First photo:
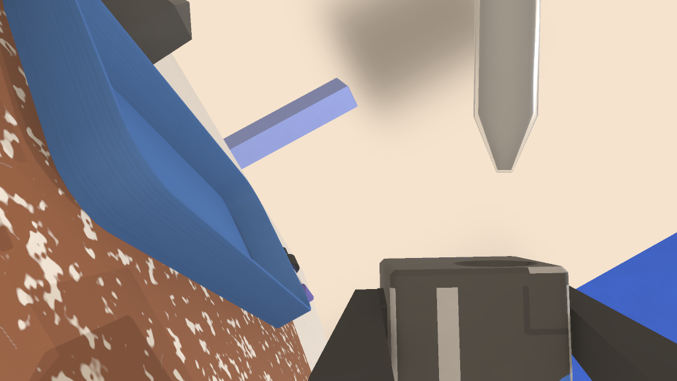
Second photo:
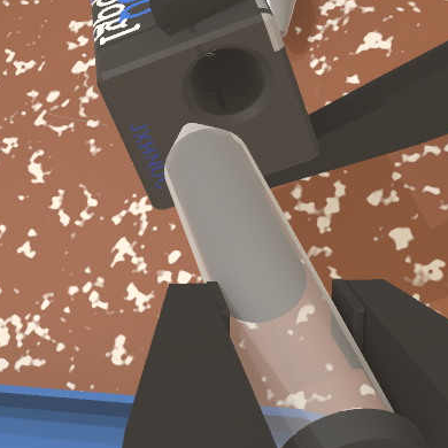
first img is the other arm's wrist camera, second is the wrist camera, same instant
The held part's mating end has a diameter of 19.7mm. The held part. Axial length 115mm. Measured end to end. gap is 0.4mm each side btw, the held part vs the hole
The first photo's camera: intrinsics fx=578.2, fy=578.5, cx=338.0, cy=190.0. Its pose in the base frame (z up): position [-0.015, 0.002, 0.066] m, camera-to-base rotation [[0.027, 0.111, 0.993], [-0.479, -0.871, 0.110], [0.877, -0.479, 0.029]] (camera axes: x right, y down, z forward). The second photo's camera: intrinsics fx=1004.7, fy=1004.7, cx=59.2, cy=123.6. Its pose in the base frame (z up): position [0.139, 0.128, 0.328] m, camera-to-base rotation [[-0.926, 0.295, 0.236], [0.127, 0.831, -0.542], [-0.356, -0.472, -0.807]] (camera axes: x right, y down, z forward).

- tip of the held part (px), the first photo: (504, 172)
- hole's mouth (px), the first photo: (494, 263)
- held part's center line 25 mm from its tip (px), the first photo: (505, 92)
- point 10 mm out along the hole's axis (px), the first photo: (493, 229)
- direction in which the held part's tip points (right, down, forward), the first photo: [0.00, 1.00, 0.05]
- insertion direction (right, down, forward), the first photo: [0.02, 1.00, -0.05]
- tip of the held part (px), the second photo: (191, 131)
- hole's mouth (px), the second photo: (228, 85)
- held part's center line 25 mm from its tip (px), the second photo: (214, 182)
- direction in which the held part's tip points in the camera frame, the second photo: [-0.09, -0.44, 0.89]
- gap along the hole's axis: 27.7 mm
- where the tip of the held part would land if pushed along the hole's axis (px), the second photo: (178, 79)
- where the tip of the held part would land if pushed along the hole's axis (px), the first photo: (507, 260)

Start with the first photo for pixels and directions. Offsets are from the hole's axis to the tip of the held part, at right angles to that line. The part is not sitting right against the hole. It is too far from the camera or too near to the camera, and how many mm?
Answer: Too far from the camera, by 12.8 mm.

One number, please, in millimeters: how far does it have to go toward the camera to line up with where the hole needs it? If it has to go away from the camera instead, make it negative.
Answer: +12.8 mm

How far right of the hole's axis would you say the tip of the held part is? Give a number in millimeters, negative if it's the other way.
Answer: 3.8

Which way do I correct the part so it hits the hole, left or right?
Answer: left

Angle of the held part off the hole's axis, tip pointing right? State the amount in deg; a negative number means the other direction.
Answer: -3

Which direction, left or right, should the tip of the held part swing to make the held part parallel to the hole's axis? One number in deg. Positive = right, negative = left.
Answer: 3

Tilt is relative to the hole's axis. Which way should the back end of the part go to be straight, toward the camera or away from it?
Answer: Away from the camera, by 6°.

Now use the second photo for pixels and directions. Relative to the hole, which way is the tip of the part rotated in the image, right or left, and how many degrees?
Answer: Left, 6 degrees

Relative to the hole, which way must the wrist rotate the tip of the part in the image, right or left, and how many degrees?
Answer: Right, 6 degrees

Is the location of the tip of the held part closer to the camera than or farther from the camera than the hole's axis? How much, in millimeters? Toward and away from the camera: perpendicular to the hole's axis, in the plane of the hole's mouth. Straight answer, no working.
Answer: 5.8 mm closer

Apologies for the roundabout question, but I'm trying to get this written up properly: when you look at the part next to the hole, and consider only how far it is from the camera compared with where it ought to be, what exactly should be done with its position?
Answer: Move it farther from the camera
